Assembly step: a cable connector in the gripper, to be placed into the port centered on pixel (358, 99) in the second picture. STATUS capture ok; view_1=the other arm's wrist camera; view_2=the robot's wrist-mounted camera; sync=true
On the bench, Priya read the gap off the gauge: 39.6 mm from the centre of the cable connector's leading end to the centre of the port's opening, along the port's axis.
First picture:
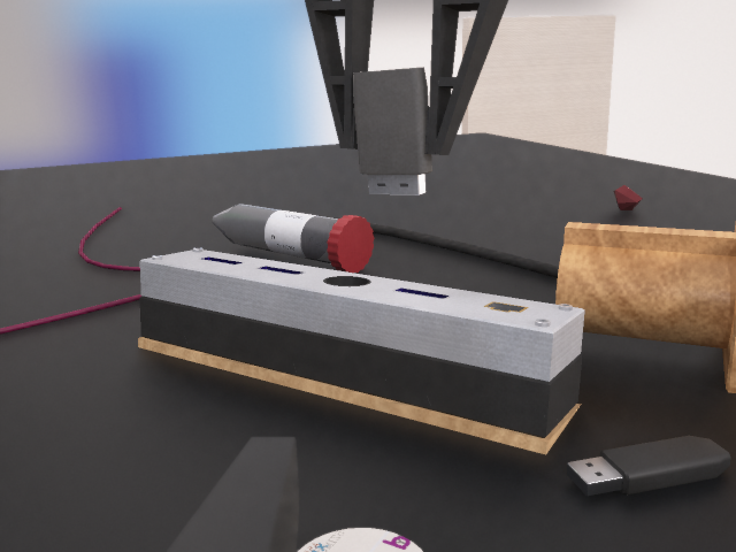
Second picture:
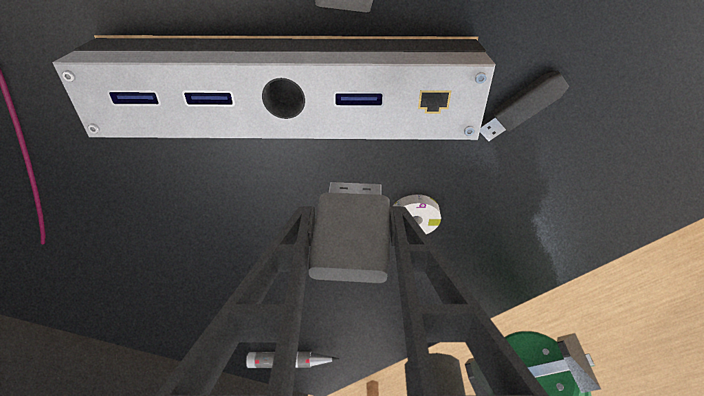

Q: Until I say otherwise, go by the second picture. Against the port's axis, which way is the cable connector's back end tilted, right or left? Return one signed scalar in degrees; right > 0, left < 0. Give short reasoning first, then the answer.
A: Leading end at (355, 187)
30 mm back along its center line: (350, 246)
If it were straight, that would be at (355, 240)
The difference has a component of 5.0 px left
At about 2.91 px/mm, that's 5.0 / 2.91 = 1.7 mm
Its back end leans asin(1.7 / 30) = 3° that way, so its leading end points right
So: -3
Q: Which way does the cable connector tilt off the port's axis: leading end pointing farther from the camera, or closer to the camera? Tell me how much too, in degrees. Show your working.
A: If it were straight, the cable connector would be seen about 37° from end-on
It's seen about 43° from end-on
Its back end leans 43 - 37 = 6° farther from the camera, so its leading end points closer to the camera
So: closer, 6°
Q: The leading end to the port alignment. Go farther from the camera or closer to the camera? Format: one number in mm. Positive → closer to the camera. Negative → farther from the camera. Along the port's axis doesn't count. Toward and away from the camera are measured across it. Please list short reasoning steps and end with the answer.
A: The second picture: leading end at (355, 187), port at (358, 99)
The first picture: leading end at (396, 193), port at (421, 293)
Let g be the gap along the axis, d the offset away from the second picture's camera, and s the offset to the right in the second picture
s ≈ -1.2 mm
In the second picture it looks 34.3 mm out along the axis: 0.4 g + 0.92 d + 0.01 s = 34.3
In the first picture it looks 34.5 mm out along the axis: 0.97 g - 0.21 d - 0.1 s = 34.5
Solving: g = 39.8 mm, d = 20.0 mm
So: 20.0
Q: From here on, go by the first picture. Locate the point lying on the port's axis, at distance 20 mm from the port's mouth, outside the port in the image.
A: (423, 241)
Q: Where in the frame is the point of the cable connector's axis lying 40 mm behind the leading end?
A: (388, 75)
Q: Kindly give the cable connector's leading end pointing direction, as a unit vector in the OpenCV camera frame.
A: [0.08, 0.96, 0.28]
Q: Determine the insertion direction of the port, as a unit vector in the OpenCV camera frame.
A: [-0.03, 0.98, 0.21]
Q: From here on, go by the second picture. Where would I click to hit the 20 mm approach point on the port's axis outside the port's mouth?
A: (358, 119)
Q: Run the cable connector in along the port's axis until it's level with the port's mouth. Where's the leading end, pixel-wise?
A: (356, 138)
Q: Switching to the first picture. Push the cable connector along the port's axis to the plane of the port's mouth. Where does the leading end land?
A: (393, 303)
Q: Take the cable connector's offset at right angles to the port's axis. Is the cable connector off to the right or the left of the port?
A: It's off to the left.
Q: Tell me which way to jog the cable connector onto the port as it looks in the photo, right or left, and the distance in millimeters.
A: Right, 10.4 millimeters
